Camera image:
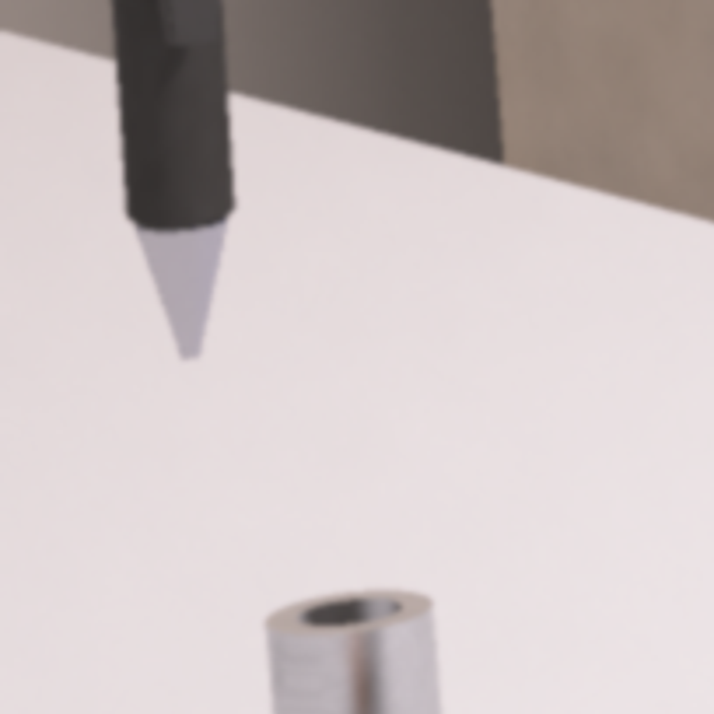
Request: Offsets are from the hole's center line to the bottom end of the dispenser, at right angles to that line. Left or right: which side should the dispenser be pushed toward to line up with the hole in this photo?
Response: right

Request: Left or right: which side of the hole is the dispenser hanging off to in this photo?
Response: left

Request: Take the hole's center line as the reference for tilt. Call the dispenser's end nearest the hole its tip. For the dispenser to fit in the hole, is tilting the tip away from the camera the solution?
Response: No

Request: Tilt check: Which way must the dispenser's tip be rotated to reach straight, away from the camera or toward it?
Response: The tip must be rotated 4° toward the camera.

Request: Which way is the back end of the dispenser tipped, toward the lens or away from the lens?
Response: Toward the lens

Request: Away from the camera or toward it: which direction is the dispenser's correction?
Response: Toward the camera.

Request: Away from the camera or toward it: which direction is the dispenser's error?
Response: Away from the camera.

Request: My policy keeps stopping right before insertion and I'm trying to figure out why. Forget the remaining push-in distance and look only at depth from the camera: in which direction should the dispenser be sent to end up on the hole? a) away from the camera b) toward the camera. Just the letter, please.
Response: b
